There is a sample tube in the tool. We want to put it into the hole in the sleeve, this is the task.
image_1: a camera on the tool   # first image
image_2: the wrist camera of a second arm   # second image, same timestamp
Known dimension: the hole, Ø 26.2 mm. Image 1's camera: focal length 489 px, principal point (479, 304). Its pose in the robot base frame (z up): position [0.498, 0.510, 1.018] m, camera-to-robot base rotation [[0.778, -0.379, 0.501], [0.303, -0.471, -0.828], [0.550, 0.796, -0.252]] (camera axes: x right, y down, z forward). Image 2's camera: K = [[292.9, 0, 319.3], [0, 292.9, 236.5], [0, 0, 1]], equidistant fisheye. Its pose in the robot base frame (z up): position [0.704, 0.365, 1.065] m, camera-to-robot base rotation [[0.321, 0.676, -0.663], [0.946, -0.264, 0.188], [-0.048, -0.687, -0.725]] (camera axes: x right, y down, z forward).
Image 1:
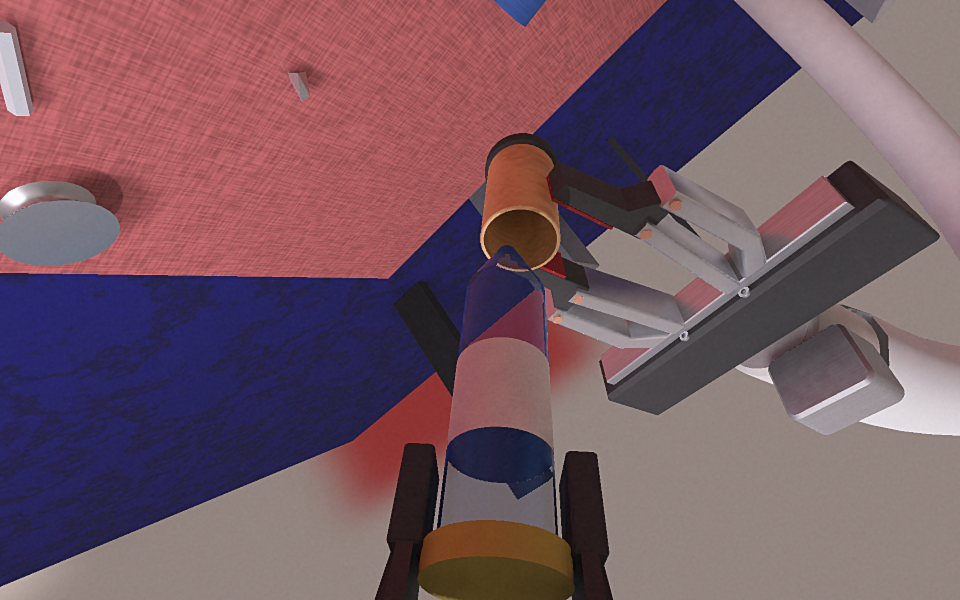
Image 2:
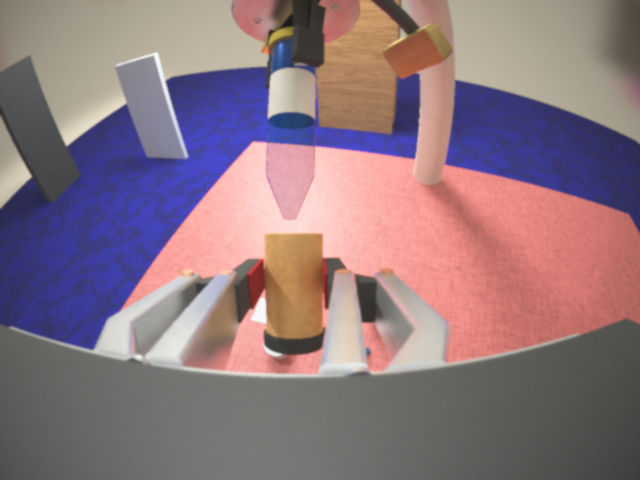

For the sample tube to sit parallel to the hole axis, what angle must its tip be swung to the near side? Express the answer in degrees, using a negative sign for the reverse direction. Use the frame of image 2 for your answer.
1

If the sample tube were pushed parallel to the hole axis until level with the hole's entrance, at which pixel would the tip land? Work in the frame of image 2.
(289, 233)

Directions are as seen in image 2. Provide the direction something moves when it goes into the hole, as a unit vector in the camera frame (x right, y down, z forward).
[0.00, 1.00, 0.00]

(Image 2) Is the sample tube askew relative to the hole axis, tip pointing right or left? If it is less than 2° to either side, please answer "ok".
ok

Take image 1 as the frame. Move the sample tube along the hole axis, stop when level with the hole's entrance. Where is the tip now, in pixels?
(507, 240)

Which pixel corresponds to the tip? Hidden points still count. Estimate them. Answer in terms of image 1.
(506, 252)

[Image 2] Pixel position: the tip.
(289, 219)

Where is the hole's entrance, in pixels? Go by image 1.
(520, 241)

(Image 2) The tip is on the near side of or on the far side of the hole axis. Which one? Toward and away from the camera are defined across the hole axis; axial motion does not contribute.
Far side

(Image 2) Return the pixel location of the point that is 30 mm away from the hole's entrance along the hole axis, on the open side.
(293, 172)

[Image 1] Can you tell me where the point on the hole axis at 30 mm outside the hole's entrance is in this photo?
(519, 297)

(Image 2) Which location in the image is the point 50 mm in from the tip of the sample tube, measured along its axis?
(291, 125)

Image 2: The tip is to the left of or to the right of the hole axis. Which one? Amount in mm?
Left, 1.9 mm

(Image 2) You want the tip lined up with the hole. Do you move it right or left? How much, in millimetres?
Right, 1.9 mm

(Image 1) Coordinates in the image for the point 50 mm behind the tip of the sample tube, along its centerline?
(503, 362)

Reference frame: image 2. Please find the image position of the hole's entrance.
(293, 233)
